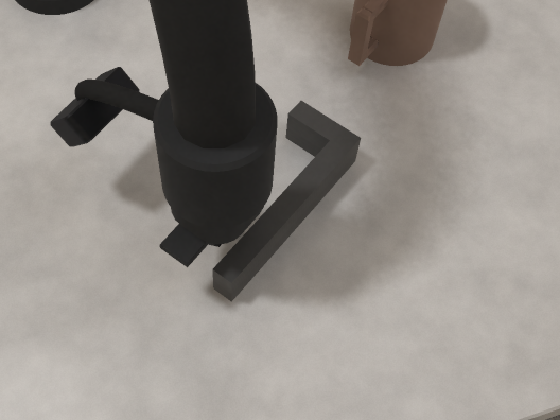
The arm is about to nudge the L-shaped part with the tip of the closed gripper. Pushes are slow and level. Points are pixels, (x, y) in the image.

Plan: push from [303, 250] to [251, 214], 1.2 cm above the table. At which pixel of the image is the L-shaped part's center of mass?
[294, 194]

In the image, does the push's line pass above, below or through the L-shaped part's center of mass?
Below it

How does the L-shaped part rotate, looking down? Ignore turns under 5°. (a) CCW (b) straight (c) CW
c
